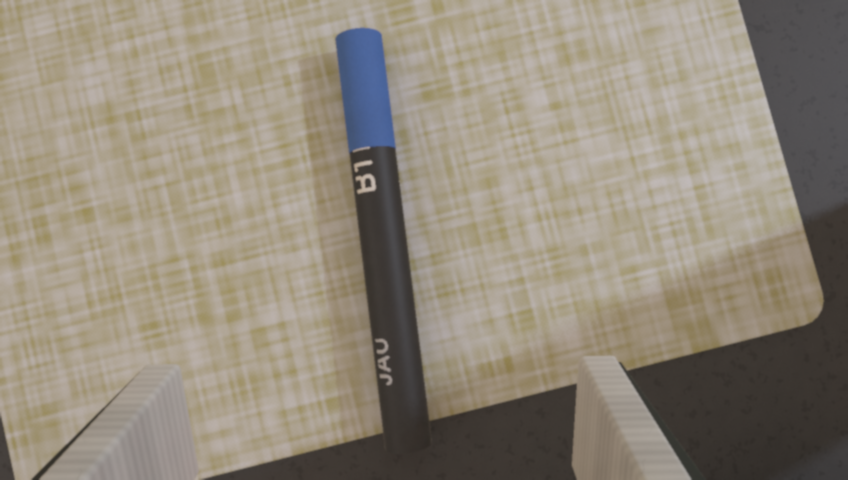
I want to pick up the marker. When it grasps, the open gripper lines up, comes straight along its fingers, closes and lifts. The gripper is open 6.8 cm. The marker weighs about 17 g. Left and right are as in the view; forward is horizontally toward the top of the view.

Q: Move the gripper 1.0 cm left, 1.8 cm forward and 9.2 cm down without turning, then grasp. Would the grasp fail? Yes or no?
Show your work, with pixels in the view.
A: Open fingertips: (279, 290) and (477, 286)
Their height above the table: 0.7 cm
Way in: clear.
The fingers overlap it by 1.3 cm from their tips.
Width at the pads: 1.6 cm
Once gripped, the pads press on it head-on.
Weight: about 17 g
Center of mass: (383, 237)
The pads can hold that.
Answer: No

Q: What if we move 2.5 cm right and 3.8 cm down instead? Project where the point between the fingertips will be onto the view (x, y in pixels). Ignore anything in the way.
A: (497, 374)

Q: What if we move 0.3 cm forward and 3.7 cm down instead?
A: (396, 360)

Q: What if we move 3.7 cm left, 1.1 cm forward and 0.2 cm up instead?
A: (171, 355)
